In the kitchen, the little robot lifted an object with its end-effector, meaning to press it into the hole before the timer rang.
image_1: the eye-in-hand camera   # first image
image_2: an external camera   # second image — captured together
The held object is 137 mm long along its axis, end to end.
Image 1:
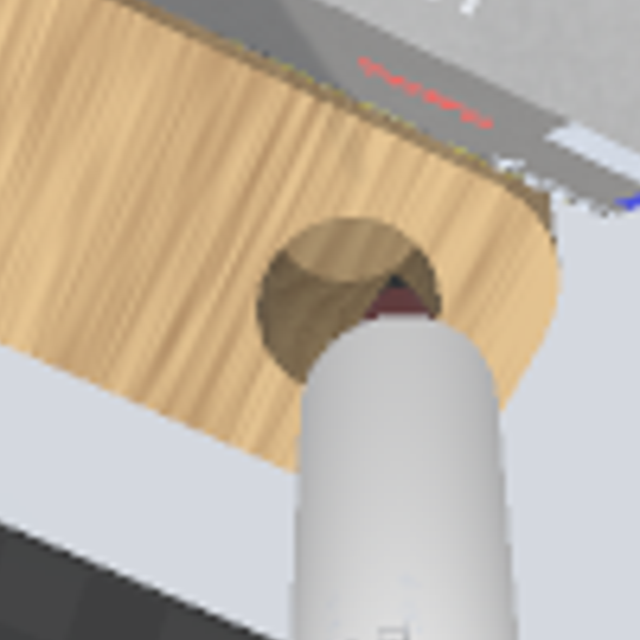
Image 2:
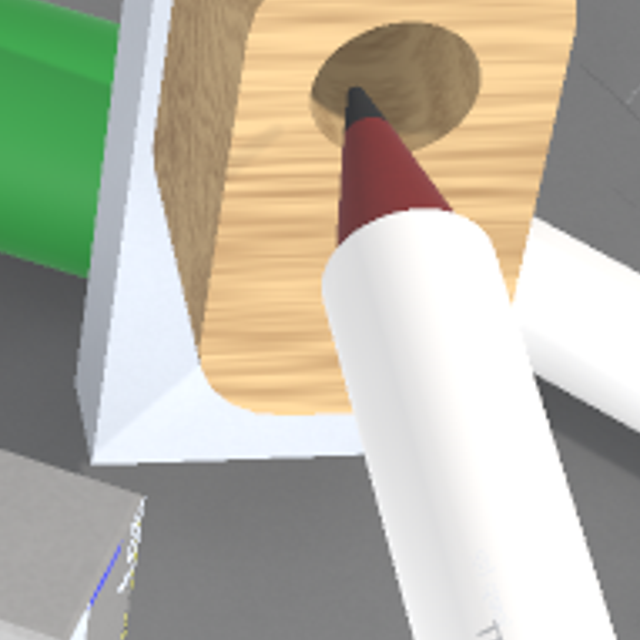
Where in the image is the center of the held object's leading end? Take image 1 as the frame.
[395, 284]

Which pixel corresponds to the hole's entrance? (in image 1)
[348, 308]

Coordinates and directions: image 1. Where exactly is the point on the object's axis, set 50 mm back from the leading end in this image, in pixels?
[401, 540]

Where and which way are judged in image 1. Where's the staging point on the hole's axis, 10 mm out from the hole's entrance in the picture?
[347, 352]

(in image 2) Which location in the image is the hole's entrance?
[395, 90]

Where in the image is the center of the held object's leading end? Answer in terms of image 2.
[355, 92]

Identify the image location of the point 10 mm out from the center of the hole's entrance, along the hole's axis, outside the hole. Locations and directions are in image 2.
[415, 155]

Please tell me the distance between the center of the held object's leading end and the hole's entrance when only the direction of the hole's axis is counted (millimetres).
3.1 mm

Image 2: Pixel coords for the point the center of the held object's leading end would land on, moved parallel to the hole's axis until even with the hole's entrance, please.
[349, 72]

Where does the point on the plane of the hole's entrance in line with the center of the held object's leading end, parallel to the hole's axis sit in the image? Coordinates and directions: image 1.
[395, 271]

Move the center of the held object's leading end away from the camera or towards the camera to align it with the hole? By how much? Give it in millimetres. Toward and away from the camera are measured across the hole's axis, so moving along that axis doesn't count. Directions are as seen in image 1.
away, 3.4 mm

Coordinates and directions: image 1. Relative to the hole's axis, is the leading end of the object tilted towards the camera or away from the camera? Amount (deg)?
0°

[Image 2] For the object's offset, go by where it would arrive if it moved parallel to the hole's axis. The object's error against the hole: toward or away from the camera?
Toward
